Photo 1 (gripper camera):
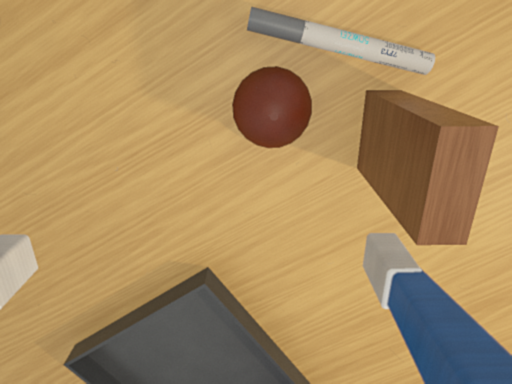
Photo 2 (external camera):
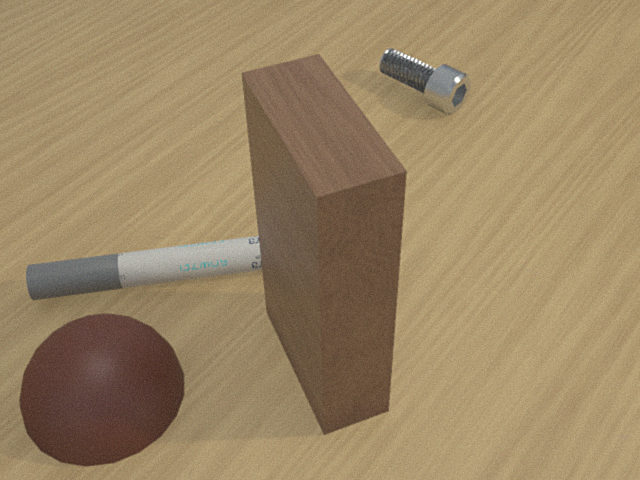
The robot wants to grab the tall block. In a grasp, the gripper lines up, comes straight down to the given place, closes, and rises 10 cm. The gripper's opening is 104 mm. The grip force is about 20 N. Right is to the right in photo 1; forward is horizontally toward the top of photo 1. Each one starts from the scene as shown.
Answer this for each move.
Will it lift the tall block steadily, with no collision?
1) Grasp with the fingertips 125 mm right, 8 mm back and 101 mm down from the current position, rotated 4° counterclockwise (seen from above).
Yes
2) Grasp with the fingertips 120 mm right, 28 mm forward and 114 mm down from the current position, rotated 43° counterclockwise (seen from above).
No
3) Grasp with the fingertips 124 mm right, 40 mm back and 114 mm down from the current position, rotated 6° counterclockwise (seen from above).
Yes
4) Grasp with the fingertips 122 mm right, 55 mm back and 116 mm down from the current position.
No
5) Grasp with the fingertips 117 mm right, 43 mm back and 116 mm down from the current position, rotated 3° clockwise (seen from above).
Yes
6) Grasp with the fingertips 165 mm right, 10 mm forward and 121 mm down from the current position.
No
